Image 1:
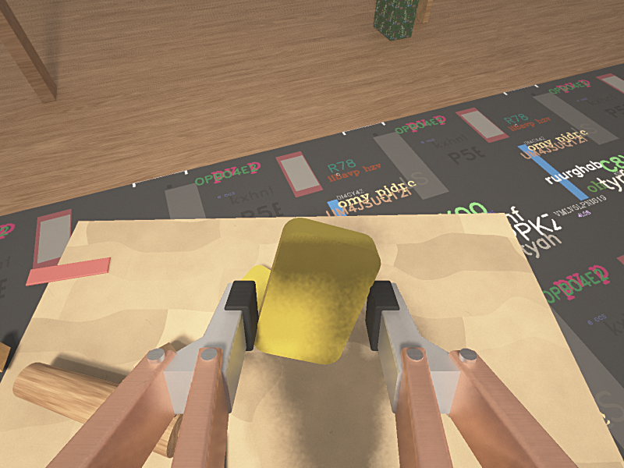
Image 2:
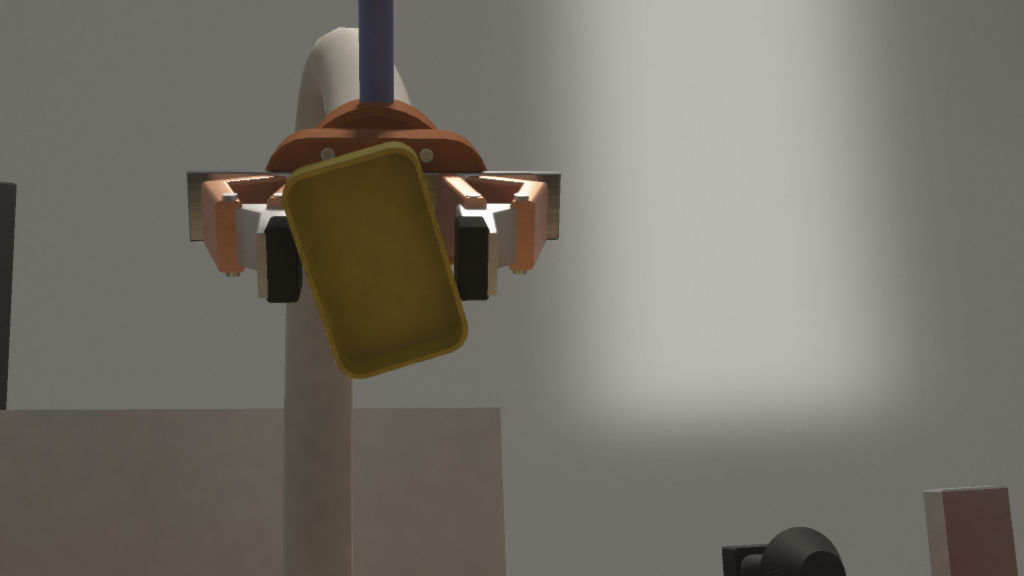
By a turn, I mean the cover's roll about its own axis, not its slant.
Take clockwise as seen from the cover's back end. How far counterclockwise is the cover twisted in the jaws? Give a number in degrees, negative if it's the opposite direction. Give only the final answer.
-16

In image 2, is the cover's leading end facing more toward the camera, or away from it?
Toward

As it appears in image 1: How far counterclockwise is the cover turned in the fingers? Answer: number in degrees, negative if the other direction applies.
-16
